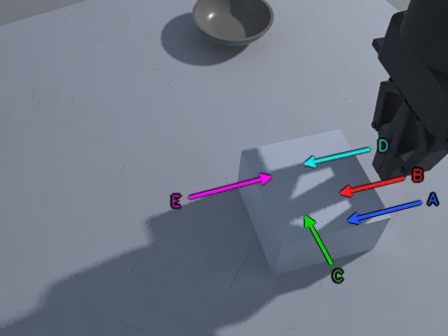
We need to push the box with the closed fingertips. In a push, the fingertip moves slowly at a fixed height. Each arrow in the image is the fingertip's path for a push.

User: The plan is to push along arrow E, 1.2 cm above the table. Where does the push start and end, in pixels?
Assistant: From [190, 197] to [269, 177]

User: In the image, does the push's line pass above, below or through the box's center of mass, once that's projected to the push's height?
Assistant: Above it

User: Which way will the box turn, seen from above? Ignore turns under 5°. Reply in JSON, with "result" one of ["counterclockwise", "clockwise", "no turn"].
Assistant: {"result": "clockwise"}
